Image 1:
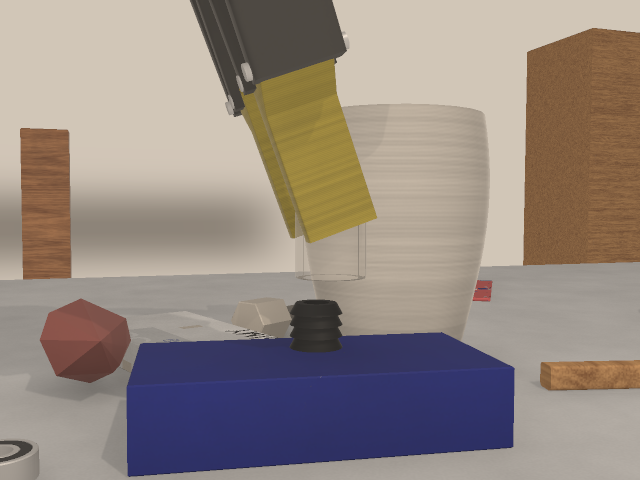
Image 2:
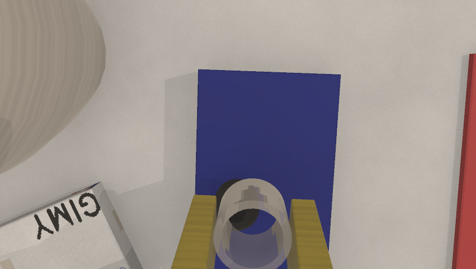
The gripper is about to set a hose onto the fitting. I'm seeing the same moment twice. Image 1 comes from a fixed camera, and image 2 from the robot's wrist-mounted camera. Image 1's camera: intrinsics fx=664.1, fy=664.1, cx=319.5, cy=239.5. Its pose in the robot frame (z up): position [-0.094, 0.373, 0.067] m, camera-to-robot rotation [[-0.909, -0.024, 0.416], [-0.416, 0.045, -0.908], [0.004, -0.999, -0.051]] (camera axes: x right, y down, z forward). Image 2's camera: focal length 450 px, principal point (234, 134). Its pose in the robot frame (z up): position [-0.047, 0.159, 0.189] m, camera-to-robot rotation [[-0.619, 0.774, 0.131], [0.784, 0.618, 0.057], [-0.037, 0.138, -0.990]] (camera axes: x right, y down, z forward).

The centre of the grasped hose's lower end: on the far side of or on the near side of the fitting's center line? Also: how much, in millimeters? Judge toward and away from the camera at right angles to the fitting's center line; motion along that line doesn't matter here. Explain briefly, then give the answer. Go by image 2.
Image 2: leading end at (252, 210), fitting at (235, 211)
Image 1: leading end at (330, 277), fitting at (316, 302)
Let g be the gap along the axis, d the offset away from image 2's camera, and s the offset to the right in image 2
s ≈ 5.7 mm
In image 2 it looks -1.1 mm out along the axis: 0.3 g + 0.95 d - 0.06 s = -1.1
In image 1 it looks 7.6 mm out along the axis: 0.99 g - 0.03 d - 0.14 s = 7.6
Solving: g = 8.4 mm, d = -3.4 mm
Answer: 3.4 mm to the near side
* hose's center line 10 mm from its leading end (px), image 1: (330, 244)
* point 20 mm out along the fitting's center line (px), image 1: (316, 238)
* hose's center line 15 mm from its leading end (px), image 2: (252, 225)
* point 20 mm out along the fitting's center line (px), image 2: (233, 231)
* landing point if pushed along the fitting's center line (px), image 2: (252, 202)
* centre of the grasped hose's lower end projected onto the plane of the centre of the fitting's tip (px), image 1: (330, 304)
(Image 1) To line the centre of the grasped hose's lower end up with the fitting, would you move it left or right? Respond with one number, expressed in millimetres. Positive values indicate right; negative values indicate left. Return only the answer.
-4.6
